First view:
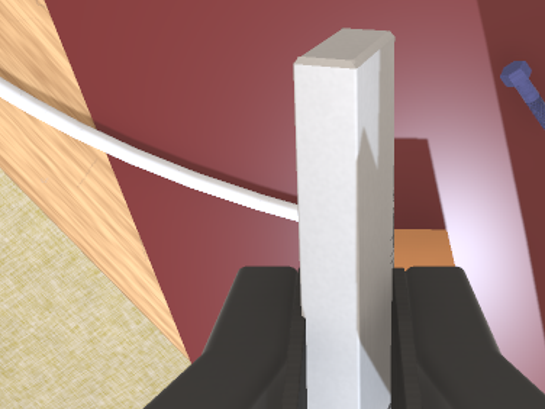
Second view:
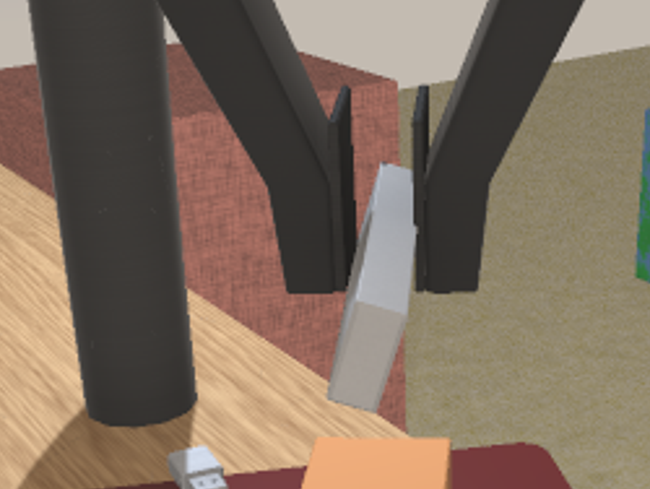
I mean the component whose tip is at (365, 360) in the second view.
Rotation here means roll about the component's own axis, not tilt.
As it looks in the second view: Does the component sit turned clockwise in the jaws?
yes
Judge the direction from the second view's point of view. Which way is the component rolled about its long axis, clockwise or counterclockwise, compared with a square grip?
clockwise
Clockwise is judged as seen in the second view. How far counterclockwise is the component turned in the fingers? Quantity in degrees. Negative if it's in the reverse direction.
-18
